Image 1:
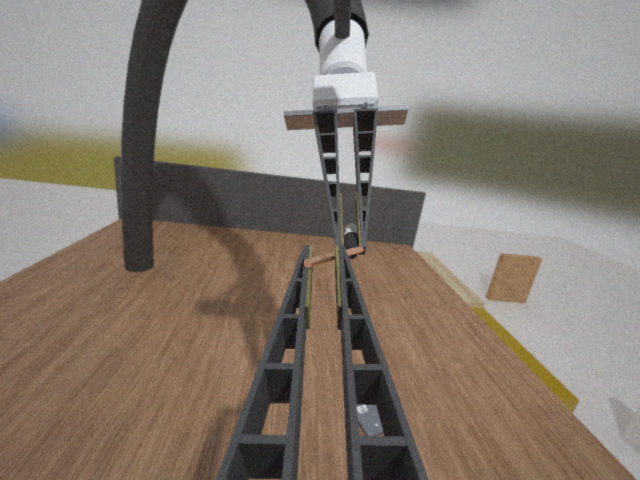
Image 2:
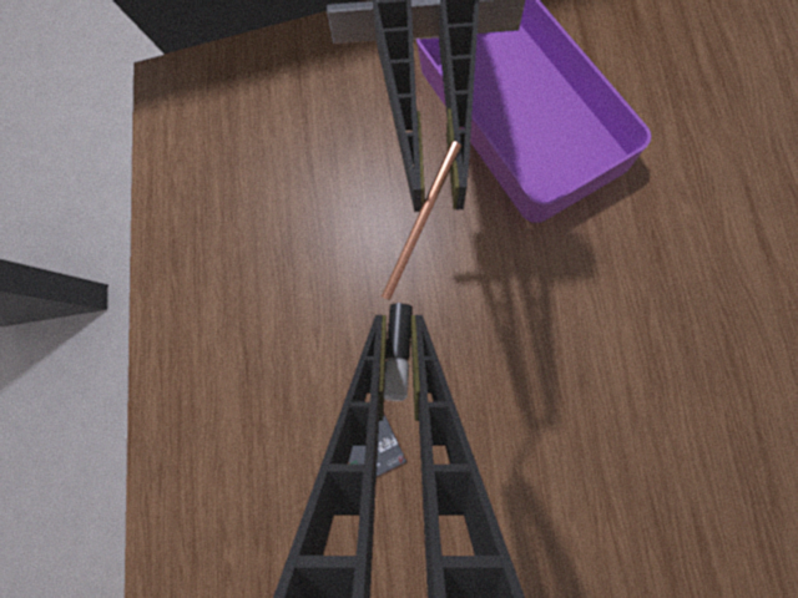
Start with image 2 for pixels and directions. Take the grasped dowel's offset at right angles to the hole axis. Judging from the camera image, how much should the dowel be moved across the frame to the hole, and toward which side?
6.9 mm toward the right

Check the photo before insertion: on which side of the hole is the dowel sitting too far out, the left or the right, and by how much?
The left, 6.9 mm

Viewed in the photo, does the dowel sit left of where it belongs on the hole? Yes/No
Yes

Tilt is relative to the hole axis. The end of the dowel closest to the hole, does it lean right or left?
It leans left.

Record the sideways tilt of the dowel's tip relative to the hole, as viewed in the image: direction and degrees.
Left, 20°

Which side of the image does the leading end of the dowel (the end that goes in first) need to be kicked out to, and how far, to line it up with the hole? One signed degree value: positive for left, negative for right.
-20°

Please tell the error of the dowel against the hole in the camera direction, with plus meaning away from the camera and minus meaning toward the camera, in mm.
-3.8 mm

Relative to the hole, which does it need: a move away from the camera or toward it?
away

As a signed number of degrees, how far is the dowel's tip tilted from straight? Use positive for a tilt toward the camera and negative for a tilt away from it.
-23°

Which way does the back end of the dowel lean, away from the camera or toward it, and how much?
Toward the camera, 23 degrees.

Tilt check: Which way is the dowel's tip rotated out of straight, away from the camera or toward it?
The tip is rotated 23° away from the camera.
